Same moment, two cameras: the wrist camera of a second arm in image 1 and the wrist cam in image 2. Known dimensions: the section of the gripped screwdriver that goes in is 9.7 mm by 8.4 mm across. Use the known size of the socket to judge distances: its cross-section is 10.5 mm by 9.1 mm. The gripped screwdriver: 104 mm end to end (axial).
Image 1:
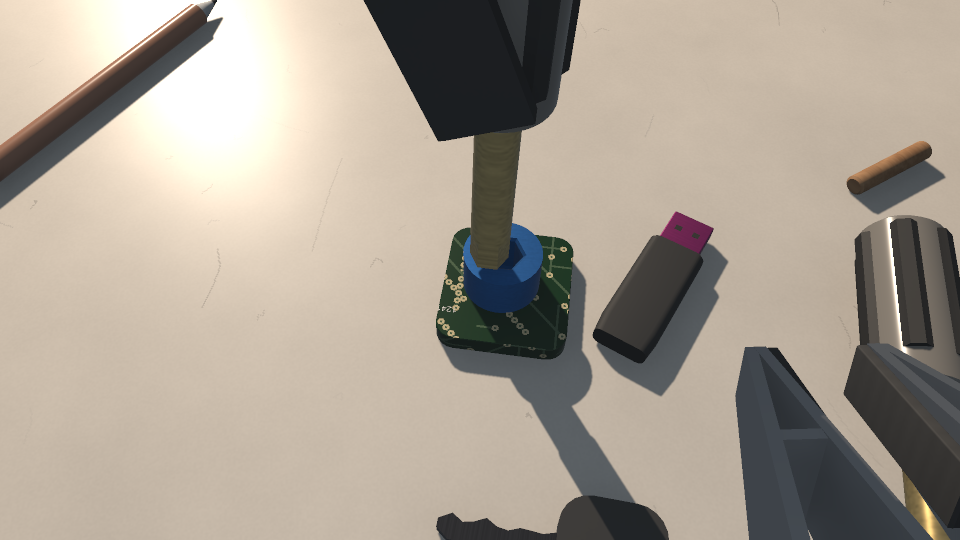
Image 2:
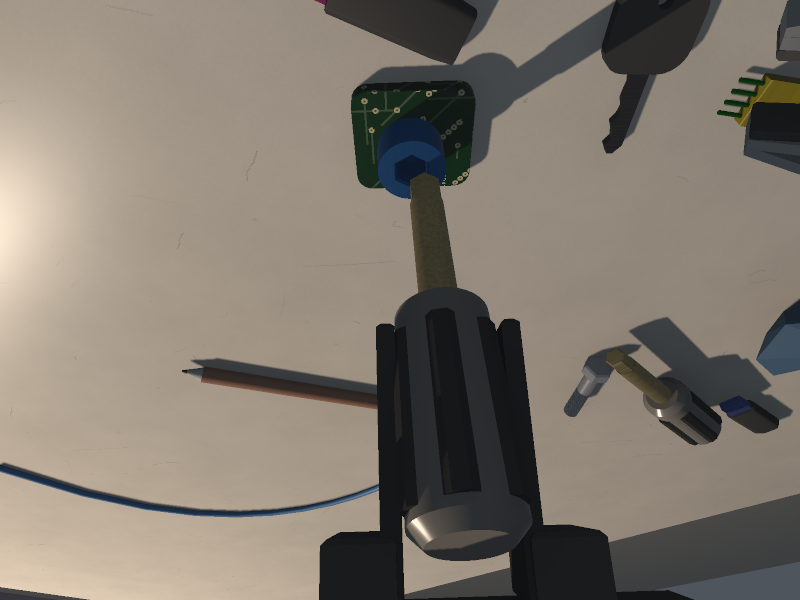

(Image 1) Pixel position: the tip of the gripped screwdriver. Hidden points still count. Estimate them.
(489, 256)
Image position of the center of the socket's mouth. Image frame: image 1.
(503, 252)
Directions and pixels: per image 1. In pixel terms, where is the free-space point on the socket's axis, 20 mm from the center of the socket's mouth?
(506, 200)
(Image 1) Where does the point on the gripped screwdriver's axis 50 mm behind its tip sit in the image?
(499, 105)
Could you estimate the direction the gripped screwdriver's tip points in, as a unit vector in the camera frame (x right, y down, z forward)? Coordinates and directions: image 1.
[-0.03, 0.57, 0.82]
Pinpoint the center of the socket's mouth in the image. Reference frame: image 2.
(412, 171)
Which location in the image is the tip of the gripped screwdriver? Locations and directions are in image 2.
(424, 184)
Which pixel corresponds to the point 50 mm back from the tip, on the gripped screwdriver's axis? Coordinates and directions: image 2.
(440, 309)
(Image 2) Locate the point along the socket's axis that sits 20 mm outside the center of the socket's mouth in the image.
(415, 214)
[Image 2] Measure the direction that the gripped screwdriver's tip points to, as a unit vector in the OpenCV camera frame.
[-0.04, -0.74, 0.67]
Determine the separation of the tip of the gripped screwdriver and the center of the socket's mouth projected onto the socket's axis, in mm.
2.4 mm
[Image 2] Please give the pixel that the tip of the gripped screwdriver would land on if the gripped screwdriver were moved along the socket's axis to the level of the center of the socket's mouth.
(423, 179)
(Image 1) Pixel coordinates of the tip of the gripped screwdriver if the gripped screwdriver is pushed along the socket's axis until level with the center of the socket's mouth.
(488, 262)
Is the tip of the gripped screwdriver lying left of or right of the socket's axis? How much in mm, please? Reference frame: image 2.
right, 3.3 mm
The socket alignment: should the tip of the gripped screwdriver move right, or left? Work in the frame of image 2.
left
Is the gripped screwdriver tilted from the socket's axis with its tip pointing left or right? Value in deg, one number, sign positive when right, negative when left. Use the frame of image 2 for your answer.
-1
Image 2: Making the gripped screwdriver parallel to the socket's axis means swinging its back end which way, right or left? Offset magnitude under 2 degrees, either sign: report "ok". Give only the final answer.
ok
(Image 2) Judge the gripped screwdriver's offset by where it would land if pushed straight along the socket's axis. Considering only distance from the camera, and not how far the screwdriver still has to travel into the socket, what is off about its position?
It is too far from the camera
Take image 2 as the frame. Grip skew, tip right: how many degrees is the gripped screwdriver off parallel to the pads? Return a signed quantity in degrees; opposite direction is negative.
-1
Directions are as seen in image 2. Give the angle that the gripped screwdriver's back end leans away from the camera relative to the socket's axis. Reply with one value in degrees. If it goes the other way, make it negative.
-1
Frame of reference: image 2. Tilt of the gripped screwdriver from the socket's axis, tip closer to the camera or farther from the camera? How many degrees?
farther, 1 degree
